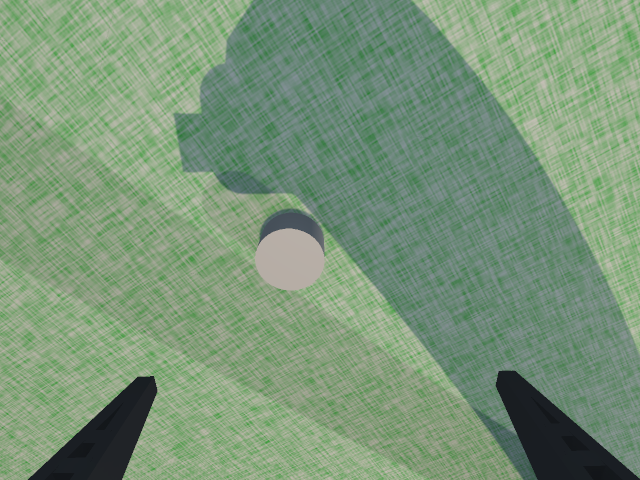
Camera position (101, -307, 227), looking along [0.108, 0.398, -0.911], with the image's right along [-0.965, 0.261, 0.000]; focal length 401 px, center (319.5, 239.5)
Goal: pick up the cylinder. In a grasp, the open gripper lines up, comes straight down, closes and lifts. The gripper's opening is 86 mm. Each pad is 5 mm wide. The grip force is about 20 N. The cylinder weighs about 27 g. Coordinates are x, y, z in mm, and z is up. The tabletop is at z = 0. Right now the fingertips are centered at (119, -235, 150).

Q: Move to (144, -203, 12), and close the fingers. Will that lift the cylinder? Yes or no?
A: Yes
